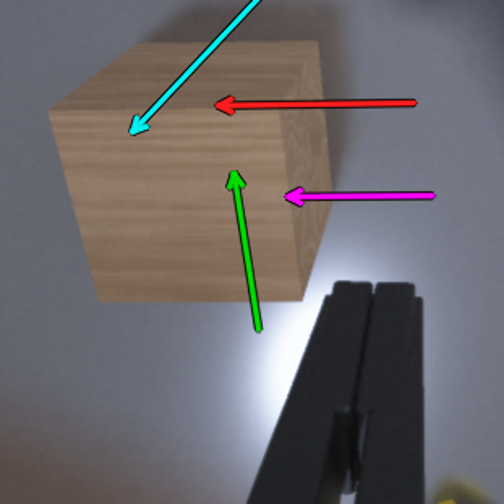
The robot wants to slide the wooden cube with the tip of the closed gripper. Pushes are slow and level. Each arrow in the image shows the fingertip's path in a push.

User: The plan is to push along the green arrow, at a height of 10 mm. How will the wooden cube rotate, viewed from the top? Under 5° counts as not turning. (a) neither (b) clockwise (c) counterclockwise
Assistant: a
